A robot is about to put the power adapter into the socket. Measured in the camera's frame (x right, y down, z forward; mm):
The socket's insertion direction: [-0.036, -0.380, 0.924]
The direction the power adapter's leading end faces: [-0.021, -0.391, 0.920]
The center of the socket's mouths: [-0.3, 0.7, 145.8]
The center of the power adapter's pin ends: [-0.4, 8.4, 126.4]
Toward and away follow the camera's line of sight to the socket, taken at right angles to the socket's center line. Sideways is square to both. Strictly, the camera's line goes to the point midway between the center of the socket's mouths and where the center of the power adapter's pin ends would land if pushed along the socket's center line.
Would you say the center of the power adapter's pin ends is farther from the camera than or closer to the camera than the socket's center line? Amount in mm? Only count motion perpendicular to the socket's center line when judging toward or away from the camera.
0 mm
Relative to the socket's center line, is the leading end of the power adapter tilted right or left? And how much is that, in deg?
0.9° right
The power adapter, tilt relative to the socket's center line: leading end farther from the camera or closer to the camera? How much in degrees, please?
0.6° closer
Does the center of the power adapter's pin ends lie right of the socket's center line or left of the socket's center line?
Left
